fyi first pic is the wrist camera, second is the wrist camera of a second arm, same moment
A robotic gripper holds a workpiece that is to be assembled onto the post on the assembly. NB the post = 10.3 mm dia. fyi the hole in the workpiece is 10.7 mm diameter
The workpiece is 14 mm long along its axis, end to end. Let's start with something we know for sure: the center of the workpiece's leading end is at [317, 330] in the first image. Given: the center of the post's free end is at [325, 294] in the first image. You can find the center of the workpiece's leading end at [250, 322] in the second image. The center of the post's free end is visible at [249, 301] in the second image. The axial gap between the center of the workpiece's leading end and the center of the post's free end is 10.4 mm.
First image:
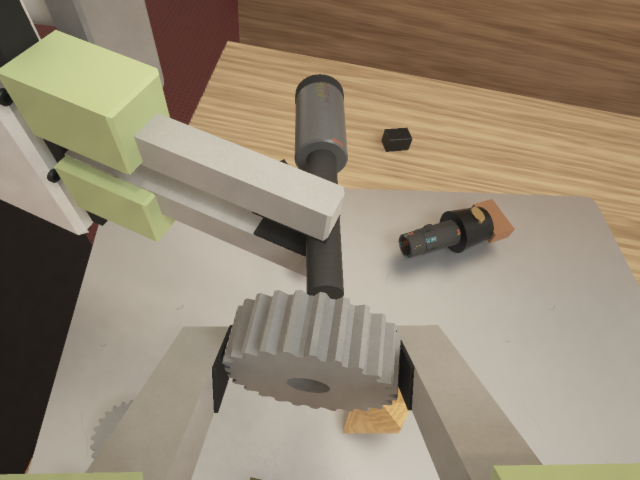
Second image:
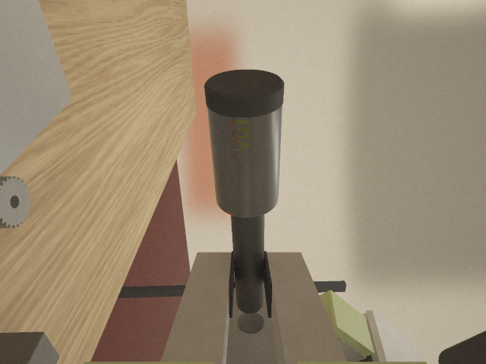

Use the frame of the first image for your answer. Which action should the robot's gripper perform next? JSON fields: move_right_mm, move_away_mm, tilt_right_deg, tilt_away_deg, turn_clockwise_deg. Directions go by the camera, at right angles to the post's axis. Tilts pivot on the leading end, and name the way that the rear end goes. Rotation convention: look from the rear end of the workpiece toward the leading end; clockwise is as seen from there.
{"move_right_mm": 2.3, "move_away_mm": 0.3, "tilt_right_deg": 10, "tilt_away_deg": 1, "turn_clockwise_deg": 0}
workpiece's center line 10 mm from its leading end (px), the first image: [311, 368]
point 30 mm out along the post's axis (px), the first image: [328, 409]
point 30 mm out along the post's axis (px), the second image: [251, 342]
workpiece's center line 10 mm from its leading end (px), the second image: [250, 339]
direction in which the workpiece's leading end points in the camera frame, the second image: [-0.02, -0.90, -0.44]
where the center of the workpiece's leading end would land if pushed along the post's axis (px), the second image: [250, 306]
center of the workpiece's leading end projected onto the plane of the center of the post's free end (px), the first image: [316, 294]
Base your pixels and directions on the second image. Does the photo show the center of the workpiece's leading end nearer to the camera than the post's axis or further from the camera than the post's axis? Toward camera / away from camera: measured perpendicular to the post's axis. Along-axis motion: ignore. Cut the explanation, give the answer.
nearer
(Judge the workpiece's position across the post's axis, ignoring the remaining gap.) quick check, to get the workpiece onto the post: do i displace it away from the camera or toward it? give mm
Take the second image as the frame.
away from the camera, 2.3 mm
